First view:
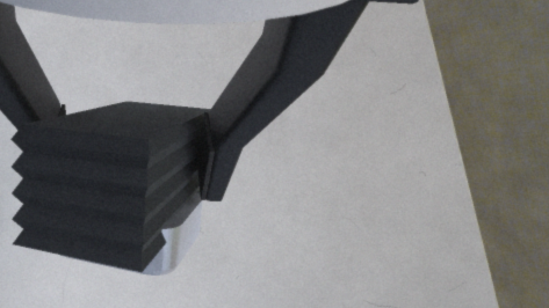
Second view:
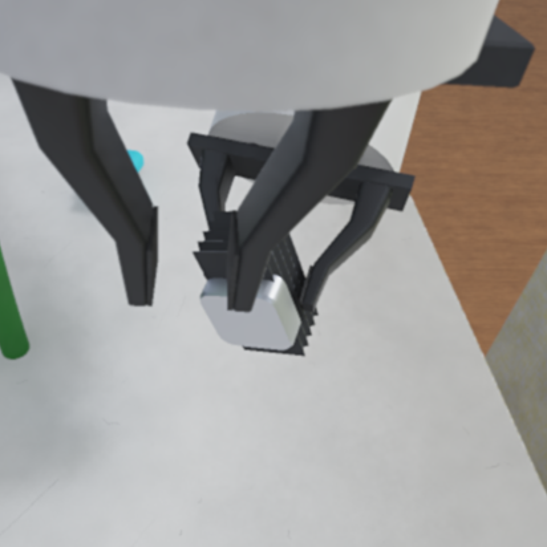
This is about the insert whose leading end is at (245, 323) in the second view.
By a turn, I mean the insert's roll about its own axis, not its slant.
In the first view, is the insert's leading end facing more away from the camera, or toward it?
Away
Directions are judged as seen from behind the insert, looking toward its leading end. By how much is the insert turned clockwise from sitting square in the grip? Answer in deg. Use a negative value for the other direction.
20
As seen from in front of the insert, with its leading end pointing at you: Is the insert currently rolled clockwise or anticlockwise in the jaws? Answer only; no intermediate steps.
Anticlockwise
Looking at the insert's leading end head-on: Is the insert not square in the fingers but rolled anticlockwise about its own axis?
Yes
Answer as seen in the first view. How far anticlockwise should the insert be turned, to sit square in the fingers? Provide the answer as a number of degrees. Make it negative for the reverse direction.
20
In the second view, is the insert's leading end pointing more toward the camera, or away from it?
Toward
